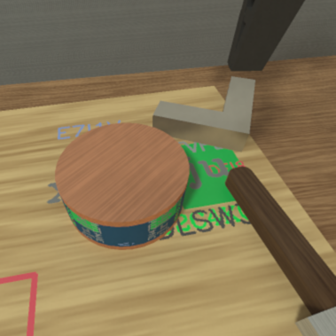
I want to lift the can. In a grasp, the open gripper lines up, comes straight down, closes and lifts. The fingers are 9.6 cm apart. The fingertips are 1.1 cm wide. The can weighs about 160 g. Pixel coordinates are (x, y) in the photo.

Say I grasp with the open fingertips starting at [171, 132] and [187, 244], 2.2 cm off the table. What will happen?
It slips out as the fingers close.
